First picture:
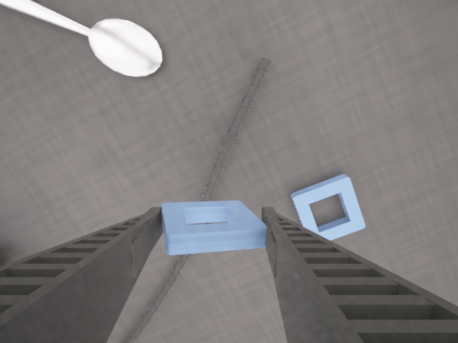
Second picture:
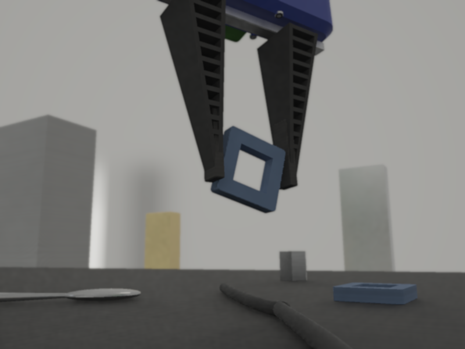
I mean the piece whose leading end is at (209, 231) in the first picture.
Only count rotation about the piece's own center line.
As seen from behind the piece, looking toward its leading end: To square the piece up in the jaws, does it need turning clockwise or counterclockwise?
clockwise
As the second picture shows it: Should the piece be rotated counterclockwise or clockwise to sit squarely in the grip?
counterclockwise
